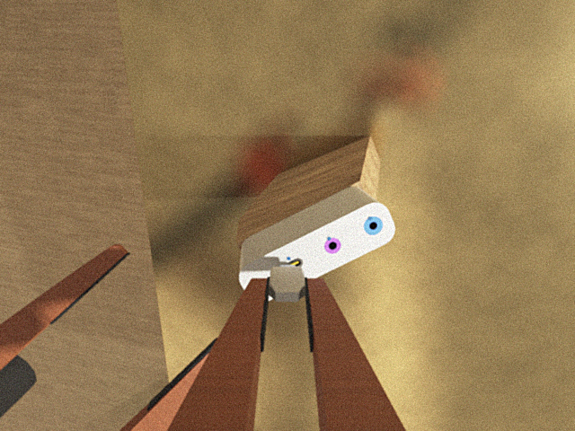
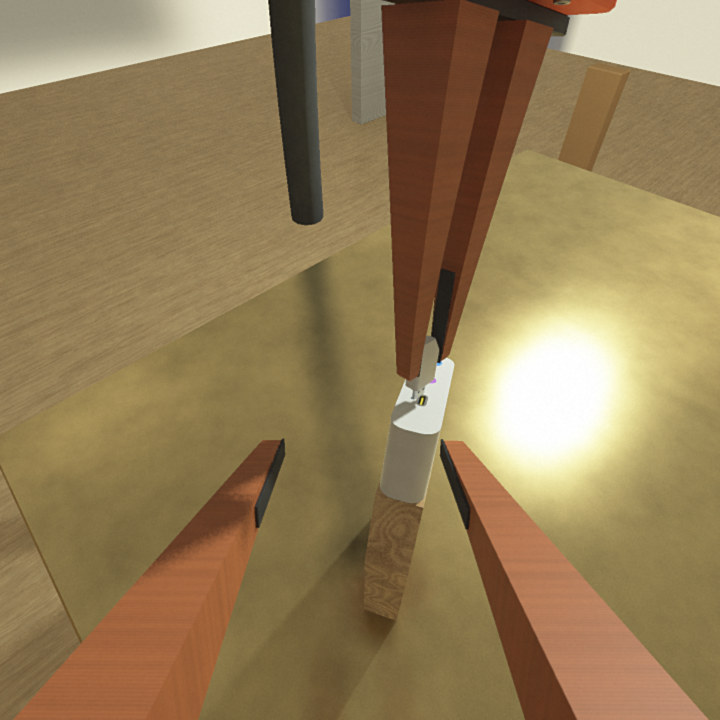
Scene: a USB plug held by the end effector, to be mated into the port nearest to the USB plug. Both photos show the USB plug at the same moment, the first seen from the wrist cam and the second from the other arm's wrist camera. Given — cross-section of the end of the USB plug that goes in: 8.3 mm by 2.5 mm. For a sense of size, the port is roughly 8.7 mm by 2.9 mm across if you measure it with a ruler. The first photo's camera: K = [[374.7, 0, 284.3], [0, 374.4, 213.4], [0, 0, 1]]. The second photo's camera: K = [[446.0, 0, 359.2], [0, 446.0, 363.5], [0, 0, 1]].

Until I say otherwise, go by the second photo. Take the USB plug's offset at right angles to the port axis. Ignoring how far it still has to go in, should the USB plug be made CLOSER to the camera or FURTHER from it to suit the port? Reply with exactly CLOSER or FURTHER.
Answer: FURTHER

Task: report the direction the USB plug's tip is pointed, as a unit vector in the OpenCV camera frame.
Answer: [-0.05, 0.85, 0.53]

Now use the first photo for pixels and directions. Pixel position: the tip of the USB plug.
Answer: (287, 267)

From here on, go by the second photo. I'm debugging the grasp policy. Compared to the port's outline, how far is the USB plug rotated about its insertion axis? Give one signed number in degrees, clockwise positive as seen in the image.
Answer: 26°

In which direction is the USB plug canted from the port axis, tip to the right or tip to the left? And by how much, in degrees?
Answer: right, 2°

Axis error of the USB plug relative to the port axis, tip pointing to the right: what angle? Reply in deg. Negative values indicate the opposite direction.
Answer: +2

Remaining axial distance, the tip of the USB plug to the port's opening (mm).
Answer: 3.5 mm

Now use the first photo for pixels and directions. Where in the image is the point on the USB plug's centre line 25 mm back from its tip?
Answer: (287, 292)

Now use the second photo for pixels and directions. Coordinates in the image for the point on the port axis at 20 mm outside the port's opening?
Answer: (429, 362)

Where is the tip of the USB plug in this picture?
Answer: (418, 395)

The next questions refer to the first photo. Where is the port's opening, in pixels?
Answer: (292, 265)

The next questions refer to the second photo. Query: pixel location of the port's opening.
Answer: (421, 400)

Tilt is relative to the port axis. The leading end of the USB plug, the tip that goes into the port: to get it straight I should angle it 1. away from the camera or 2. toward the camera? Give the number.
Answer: 2

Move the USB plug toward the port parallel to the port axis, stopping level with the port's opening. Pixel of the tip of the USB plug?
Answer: (416, 401)

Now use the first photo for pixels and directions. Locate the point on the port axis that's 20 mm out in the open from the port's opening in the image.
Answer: (297, 284)

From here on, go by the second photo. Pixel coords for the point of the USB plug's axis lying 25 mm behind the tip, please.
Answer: (424, 348)

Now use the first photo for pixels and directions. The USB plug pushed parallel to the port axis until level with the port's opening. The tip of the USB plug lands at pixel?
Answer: (286, 264)

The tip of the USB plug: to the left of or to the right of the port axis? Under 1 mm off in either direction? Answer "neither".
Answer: left

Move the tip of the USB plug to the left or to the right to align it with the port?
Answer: right
